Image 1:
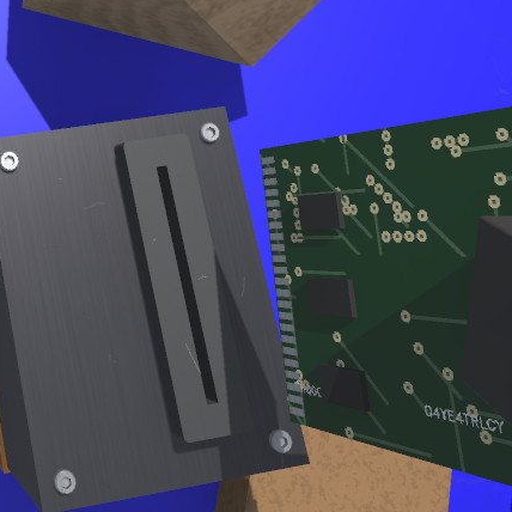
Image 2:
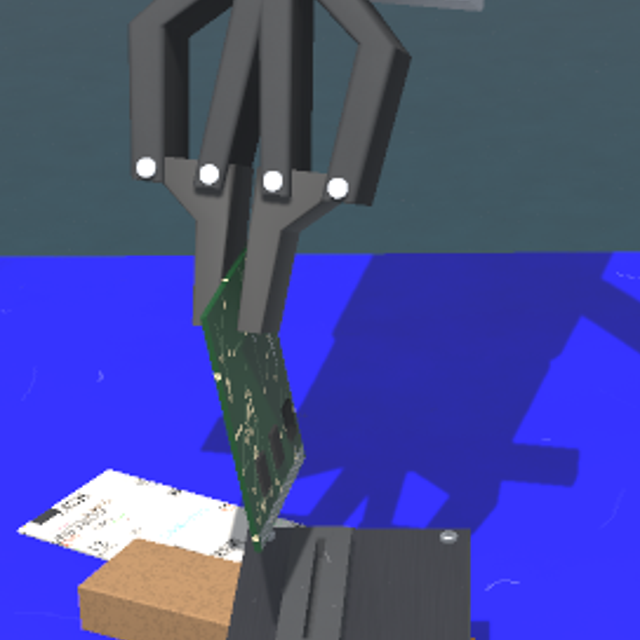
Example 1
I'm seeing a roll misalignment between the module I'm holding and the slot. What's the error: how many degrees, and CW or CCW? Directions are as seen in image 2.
8° CW

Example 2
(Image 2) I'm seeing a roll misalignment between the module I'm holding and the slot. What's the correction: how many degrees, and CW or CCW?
8° CCW

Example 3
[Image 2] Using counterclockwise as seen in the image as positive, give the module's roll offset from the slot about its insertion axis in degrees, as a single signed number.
-8

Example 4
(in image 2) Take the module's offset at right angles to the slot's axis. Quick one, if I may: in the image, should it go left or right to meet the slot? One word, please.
right

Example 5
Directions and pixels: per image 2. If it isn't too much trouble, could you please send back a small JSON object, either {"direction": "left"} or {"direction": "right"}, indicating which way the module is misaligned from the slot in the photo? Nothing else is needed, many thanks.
{"direction": "left"}

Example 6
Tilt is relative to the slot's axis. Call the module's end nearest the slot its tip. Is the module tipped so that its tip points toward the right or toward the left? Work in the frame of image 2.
Its tip points toward the right.

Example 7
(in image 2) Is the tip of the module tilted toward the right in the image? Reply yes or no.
yes

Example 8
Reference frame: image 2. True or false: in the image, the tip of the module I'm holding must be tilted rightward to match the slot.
False
